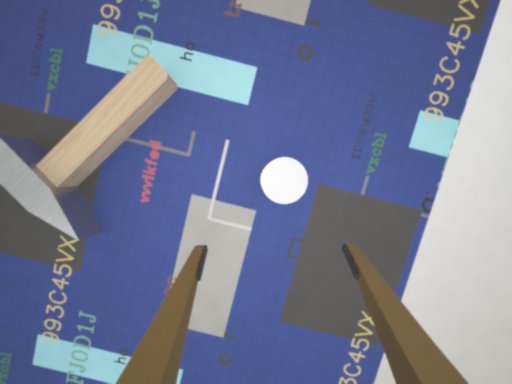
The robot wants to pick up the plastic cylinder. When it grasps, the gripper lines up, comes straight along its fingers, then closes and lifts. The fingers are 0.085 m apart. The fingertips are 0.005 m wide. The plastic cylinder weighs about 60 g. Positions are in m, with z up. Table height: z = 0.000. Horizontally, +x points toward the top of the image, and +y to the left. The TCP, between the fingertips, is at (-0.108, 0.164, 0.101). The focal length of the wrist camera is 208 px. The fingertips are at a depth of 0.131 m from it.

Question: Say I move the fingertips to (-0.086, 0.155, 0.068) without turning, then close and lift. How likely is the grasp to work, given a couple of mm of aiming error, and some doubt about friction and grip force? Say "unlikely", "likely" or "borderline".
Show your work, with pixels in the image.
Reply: Open fingertips: (229, 204) and (339, 203)
Their height above the table: 0.068 m
Way in: clear.
Between the pads: nothing. They close 0.003 m short of it.
Answer: unlikely

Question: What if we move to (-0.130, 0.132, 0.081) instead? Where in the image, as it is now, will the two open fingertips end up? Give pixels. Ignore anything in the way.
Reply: (258, 266) and (374, 265)

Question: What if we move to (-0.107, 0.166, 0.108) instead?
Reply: (201, 248) and (344, 247)
